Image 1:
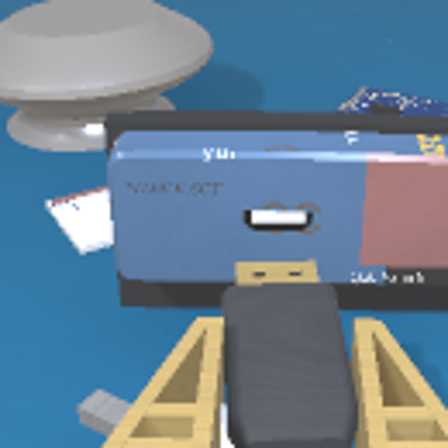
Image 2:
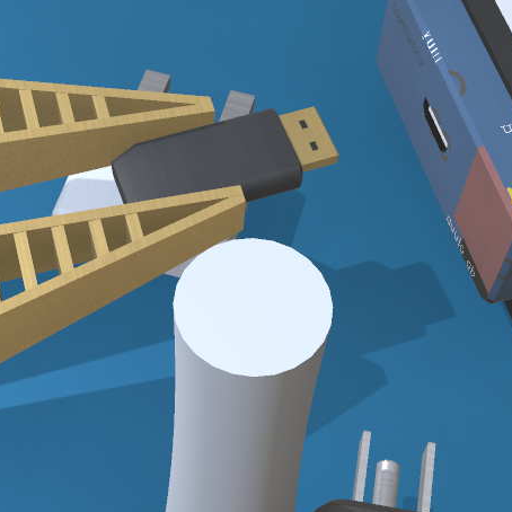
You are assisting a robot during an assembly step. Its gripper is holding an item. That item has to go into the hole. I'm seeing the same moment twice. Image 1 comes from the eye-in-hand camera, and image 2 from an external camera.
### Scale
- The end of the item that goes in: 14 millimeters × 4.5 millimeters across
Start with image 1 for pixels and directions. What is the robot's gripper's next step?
Tilt the item's back end 4° left, pivoting on its tip. Shift the item 4.0 mm away from the camera. Then slide it straight in.
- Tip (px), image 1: [275, 271]
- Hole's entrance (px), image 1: [278, 221]
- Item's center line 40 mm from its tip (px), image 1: [292, 423]
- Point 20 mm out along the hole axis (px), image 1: [277, 273]
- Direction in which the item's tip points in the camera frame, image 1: [-0.06, -0.61, 0.79]
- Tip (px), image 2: [326, 136]
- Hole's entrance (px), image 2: [434, 127]
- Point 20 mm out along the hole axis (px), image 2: [349, 144]
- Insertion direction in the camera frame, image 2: [0.96, -0.21, 0.17]
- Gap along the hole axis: 25.8 mm
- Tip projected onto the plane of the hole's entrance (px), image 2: [437, 114]
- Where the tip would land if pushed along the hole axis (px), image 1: [276, 204]
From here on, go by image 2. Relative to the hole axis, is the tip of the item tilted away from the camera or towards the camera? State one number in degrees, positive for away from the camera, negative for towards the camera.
2
